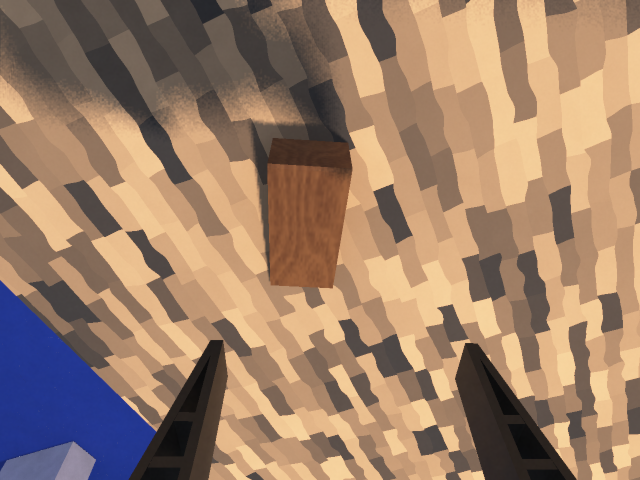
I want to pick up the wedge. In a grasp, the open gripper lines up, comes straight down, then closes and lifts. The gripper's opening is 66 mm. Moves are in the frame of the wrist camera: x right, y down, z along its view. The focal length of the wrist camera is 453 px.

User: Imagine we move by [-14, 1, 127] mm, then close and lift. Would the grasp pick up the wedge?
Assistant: No
